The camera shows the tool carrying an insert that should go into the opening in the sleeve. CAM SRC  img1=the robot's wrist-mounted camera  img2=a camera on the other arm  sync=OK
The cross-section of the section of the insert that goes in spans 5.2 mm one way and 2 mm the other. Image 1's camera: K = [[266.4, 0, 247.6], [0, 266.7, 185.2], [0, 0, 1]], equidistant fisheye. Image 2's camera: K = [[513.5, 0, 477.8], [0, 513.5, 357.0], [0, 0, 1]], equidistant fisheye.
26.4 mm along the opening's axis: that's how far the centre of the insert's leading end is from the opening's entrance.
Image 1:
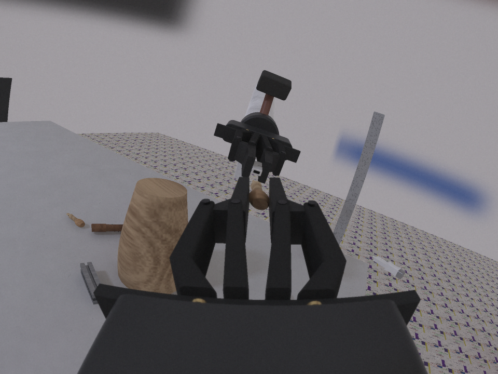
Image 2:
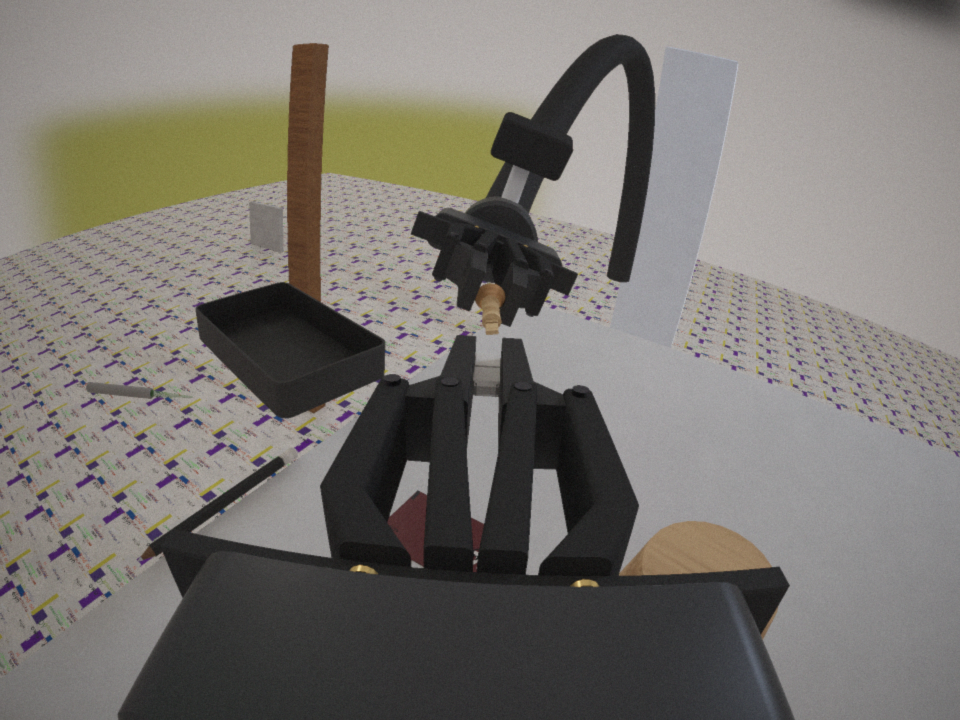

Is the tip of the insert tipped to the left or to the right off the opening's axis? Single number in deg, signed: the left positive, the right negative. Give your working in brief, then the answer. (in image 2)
Tip at (492, 332)
30 mm back along its center line: (490, 303)
If it were straight, that would be at (493, 310)
The difference has a component of 3.2 px to the left
At about 2.22 px/mm, that's 3.2 / 2.22 = 1.4 mm
Its tail end leans asin(1.4 / 30) = 3° that way, so its tip points to the right
Answer: -3
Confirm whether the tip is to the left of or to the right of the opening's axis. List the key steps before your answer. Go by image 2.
Tip at (492, 332), opening at (487, 360)
Gap along the axis ≈ 26.4 mm
Pushed straight in, it lands at (491, 358)
Its miss has a component of 3.0 px to the right
Scale that way ≈ 2.86 px/mm
Offset = 3.0 / 2.86 = 1.0 mm
Answer: right
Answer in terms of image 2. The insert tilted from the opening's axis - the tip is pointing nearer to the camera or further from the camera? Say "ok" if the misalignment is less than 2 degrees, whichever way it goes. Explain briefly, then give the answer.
Tip at (492, 332)
30 mm back along its center line: (490, 303)
If it were straight, that would be at (493, 310)
The difference has a component of 6.5 px nearer to the camera
At about 2.12 px/mm, that's 6.5 / 2.12 = 3.1 mm
Its tail end leans asin(3.1 / 30) = 6° that way, so its tip points further from the camera
Answer: further
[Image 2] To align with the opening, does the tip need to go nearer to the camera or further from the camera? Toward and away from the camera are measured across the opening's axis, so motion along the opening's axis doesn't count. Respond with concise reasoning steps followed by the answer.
Image 2: tip at (492, 332), opening at (487, 360)
Image 1: tip at (255, 182), opening at (256, 172)
Let g be the gap along the axis, d the offset away from image 2's camera, and s the offset to the right in image 2
s ≈ 1.0 mm
In image 2 it looks 11.0 mm out along the axis: 0.39 g - 0.92 d + 0.01 s = 11.0
In image 1 it looks 7.8 mm out along the axis: 0.33 g + 0.9 d - 0.29 s = 7.8
Solving: g = 26.5 mm, d = -0.7 mm
Answer: further
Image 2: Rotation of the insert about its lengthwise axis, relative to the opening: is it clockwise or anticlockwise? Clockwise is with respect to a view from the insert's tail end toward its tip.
clockwise
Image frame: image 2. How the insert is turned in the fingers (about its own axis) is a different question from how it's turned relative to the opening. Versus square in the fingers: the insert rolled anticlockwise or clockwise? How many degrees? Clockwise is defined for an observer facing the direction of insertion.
26 degrees clockwise
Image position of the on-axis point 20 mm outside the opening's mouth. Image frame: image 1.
(256, 180)
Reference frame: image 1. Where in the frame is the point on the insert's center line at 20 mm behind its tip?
(257, 190)
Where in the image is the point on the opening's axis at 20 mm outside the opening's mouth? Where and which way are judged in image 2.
(489, 339)
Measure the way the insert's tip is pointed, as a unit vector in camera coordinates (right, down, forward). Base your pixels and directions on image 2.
[0.00, 0.48, -0.88]
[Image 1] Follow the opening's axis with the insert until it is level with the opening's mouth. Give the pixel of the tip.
(255, 171)
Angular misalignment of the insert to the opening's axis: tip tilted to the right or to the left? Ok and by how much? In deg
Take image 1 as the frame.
4 degrees left
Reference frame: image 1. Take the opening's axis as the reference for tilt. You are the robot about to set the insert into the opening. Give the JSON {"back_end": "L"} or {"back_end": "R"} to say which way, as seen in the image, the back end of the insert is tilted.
{"back_end": "R"}
